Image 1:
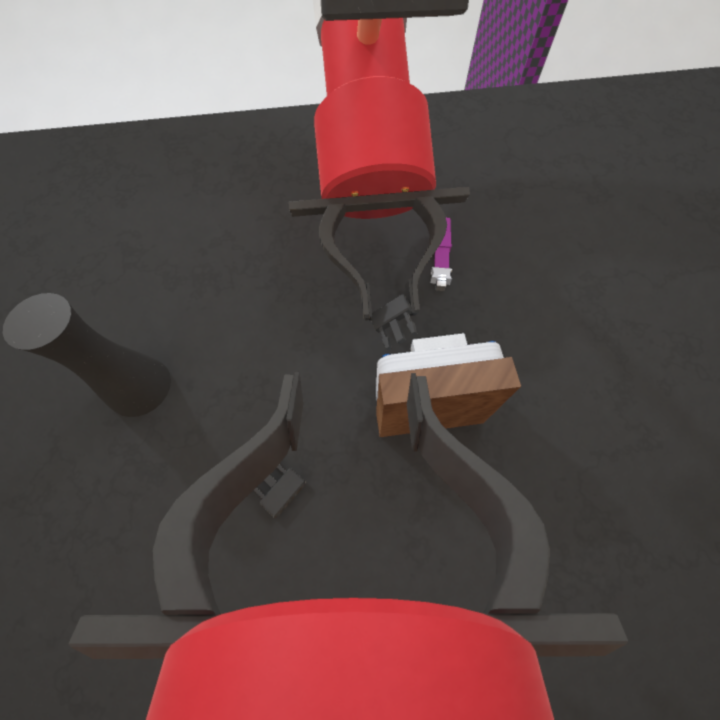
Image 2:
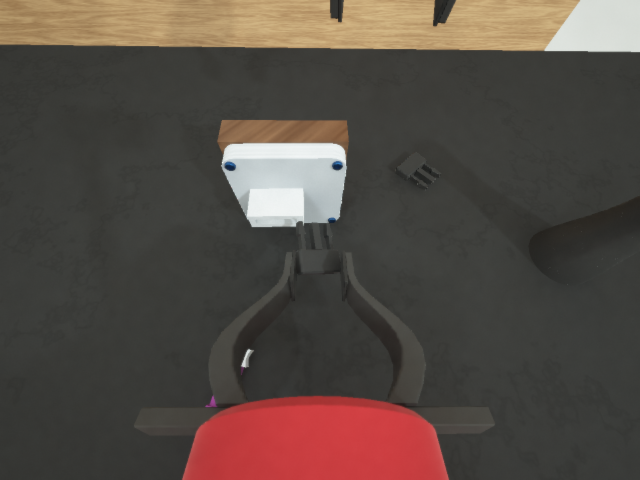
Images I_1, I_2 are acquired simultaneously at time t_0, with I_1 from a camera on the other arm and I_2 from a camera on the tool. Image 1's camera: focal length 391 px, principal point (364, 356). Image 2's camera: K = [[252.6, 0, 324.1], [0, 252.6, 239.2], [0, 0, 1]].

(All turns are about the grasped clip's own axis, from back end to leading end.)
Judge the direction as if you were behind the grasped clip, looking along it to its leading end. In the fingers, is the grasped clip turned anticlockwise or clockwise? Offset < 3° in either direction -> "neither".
Clockwise
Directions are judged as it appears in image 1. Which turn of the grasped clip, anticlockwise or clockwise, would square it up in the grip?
Clockwise
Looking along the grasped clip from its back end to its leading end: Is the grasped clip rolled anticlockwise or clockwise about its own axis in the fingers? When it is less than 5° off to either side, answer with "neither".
Clockwise
